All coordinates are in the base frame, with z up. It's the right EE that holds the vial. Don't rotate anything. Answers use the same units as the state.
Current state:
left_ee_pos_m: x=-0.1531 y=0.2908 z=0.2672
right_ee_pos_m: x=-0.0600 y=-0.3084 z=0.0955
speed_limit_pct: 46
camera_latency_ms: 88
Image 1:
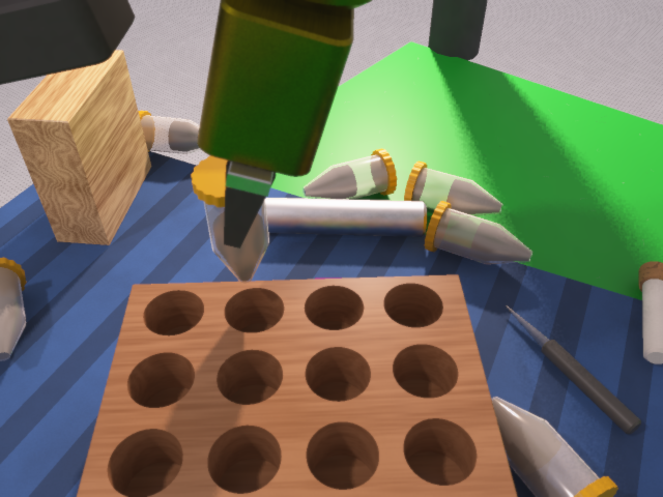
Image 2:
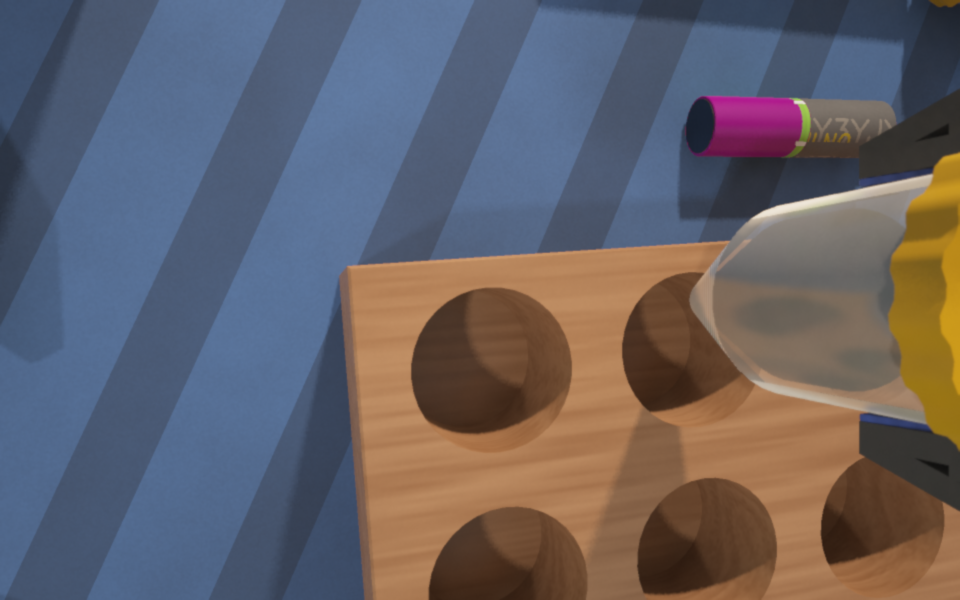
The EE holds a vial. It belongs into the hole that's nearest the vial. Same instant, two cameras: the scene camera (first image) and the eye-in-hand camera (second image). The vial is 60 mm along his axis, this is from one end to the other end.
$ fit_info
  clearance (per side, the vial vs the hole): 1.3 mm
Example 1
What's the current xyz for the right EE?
x=-0.0600 y=-0.3084 z=0.0955
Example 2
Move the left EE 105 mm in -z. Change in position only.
x=0.0000 y=0.0000 z=-0.1050
